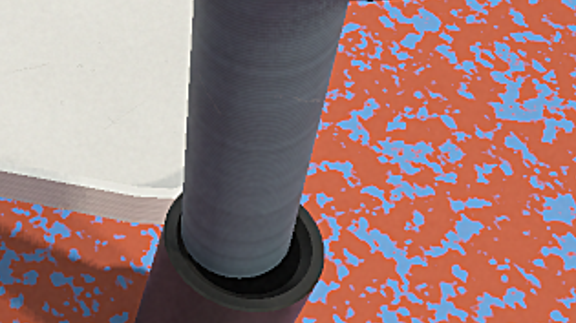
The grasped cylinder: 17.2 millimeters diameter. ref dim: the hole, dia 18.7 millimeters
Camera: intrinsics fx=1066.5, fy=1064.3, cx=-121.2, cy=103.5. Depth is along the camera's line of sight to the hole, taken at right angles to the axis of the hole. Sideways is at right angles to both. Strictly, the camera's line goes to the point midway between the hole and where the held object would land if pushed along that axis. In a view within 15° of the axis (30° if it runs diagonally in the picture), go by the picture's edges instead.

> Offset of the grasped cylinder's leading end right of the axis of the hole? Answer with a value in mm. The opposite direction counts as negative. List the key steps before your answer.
Tip at x=235, y=229, hole at x=243, y=239
Gap along the axis ≈ 1.4 mm
Pushed straight in, it lands at x=233, y=233
Its miss has a component of 11.7 px left
Scale that way ≈ 6.45 px/mm
Offset = 11.7 / 6.45 = 1.8 mm
Final answer: -1.8

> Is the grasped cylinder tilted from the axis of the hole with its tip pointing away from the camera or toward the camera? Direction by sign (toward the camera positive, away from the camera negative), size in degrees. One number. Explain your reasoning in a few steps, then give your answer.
Tip at x=235, y=229
50 mm back along its center line: x=261, y=49
If it were straight, that would be at x=316, y=30
The difference has a component of 32.3 px toward the camera
At about 5.92 px/mm, that's 32.3 / 5.92 = 5.5 mm
Its back end leans asin(5.5 / 50) = 6° that way, so its tip points away from the camera
Final answer: -6

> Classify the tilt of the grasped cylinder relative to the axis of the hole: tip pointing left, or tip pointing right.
right
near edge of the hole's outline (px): x=225, y=284
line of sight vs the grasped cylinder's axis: 27 degrees
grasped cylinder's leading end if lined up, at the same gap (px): x=245, y=235
